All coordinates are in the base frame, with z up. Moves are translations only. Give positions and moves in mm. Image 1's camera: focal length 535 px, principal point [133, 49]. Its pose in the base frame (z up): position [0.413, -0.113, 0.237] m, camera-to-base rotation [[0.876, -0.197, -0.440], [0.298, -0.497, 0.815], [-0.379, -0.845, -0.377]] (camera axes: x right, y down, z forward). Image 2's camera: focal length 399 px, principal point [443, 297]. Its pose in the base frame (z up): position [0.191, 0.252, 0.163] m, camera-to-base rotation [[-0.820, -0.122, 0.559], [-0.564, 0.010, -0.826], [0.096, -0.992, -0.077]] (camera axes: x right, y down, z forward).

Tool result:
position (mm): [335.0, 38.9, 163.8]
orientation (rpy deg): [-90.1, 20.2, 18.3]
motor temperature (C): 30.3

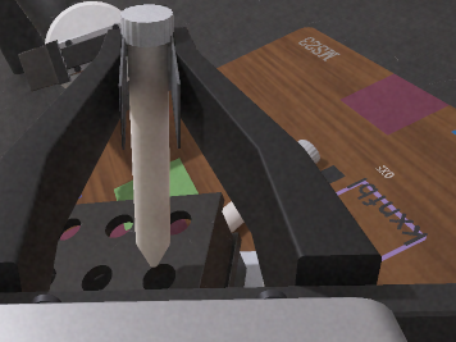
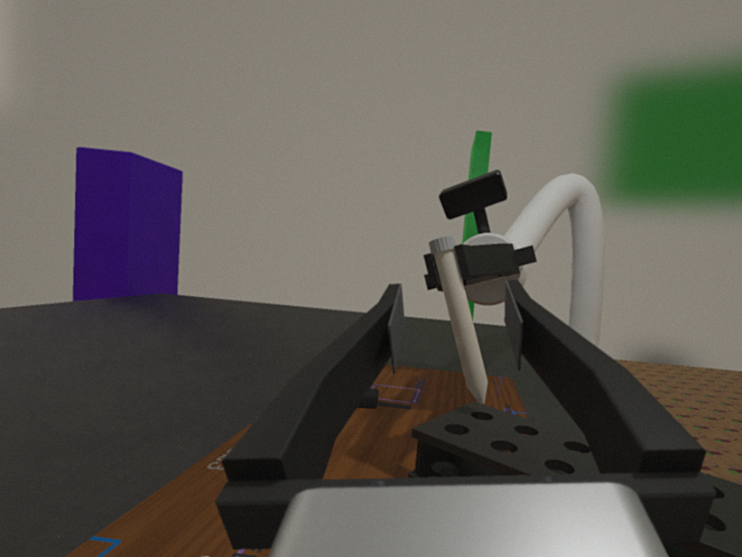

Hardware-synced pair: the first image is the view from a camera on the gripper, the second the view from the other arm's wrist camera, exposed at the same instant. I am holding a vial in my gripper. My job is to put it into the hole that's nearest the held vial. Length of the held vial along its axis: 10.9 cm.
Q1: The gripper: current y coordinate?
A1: 38.9 mm

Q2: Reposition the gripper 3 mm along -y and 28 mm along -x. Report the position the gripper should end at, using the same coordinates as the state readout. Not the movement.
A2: [307.0, 35.9, 163.8]

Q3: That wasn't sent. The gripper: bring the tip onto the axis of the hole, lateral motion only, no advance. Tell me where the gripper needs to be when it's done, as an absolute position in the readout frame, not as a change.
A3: [334.1, 38.6, 163.8]
